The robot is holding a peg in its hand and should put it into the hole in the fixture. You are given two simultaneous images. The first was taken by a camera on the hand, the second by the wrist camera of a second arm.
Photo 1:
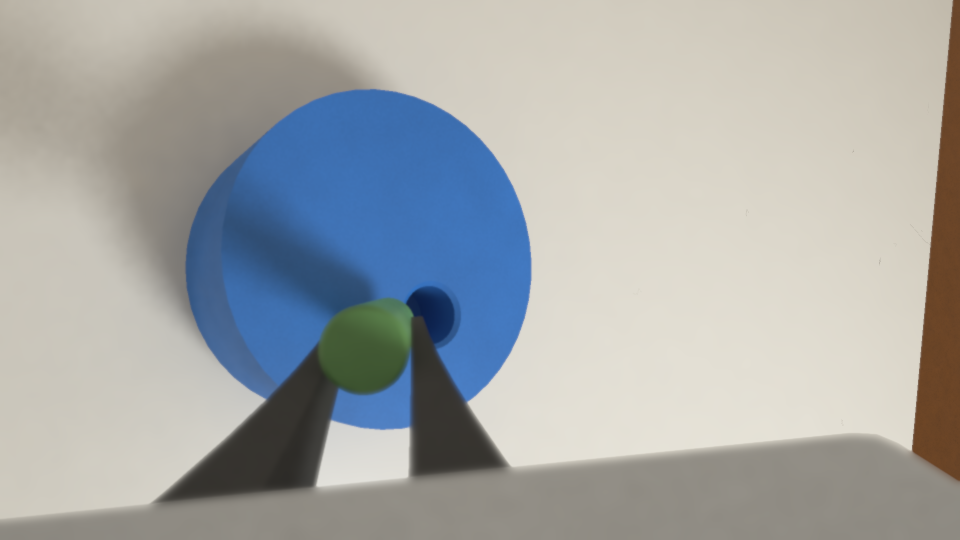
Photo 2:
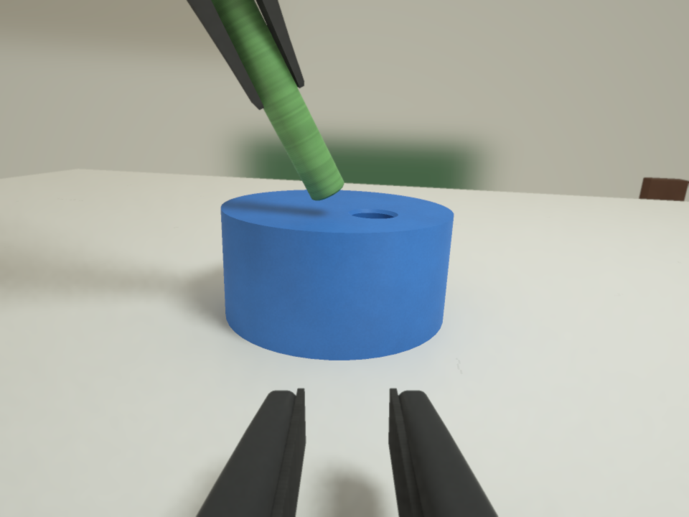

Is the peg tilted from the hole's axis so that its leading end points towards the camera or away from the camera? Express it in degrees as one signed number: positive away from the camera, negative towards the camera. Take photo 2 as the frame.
+11
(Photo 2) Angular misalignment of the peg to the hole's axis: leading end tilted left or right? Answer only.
Right
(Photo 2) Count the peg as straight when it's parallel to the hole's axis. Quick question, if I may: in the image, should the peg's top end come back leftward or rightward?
It should come back 27° rightward.
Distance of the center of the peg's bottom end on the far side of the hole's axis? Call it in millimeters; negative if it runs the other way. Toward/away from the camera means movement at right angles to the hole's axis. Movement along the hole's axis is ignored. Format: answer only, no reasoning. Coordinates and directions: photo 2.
-8
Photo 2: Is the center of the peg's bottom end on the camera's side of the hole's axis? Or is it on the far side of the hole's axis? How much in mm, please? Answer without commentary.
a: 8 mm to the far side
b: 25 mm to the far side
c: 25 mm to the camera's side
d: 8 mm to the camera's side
d
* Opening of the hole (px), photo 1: [432, 314]
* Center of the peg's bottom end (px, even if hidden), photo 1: [388, 323]
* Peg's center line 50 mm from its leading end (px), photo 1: [376, 336]
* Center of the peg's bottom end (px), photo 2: [328, 192]
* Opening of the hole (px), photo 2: [373, 213]
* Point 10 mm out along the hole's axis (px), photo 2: [374, 191]
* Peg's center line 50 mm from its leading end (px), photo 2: [269, 78]
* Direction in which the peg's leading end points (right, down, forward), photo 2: [0.43, 0.80, 0.42]
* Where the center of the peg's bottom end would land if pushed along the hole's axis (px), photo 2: [328, 215]
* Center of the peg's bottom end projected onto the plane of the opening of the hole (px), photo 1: [373, 324]
